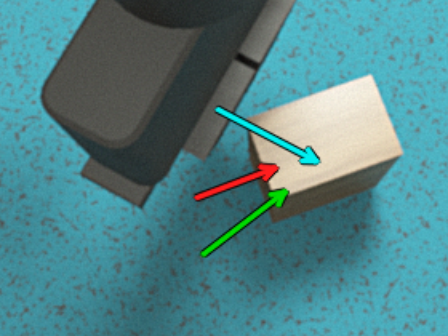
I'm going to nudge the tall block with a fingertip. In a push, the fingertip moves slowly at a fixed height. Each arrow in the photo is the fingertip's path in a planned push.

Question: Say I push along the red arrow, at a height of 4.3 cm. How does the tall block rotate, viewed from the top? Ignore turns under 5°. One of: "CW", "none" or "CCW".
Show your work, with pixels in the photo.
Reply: The push goes from (196, 197) to (274, 168).
In the photo, it goes mostly right.
The center of mass is at (317, 156). Projected to the push's height, it's at (319, 151).
The push's line passes through the center of mass.
Pushing right, through the center of mass, slides it with almost no turn.
Answer: none
